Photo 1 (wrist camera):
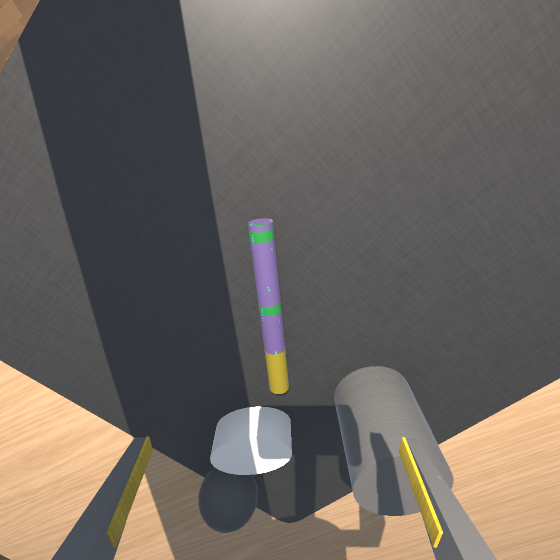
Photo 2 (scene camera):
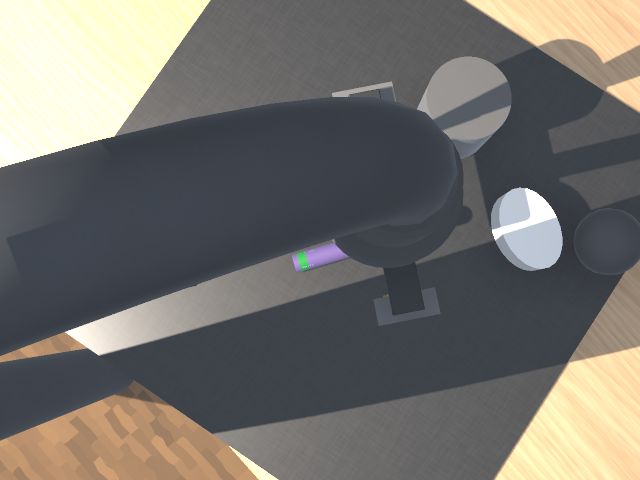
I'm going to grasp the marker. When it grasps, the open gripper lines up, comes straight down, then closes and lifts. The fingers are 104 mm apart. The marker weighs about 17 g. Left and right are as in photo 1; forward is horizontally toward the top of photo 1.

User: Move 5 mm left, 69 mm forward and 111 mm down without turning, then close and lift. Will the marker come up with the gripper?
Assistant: No
